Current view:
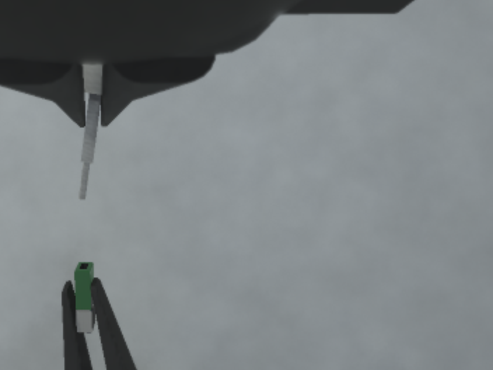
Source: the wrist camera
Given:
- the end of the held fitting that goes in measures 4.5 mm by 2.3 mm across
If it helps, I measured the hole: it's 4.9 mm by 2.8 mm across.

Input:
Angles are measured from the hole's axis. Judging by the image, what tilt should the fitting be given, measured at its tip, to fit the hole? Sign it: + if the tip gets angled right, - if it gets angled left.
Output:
9°

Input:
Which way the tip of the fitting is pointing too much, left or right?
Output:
It points too much to the left.

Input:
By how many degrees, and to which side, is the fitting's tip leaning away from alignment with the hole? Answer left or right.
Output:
9 degrees, left

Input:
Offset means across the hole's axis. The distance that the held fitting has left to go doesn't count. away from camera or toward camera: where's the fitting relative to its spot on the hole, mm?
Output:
away from camera, 2.0 mm

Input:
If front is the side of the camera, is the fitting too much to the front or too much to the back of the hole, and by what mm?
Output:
Too much to the back, 2.0 mm.

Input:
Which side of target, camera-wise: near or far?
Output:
Far.

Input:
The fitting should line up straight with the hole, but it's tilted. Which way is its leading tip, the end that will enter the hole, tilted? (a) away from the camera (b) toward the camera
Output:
a

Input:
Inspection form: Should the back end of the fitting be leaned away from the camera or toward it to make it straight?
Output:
The back end should be leaned 2° away from the camera.

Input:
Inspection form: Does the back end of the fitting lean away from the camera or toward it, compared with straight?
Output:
The back end leans 2° toward the camera.
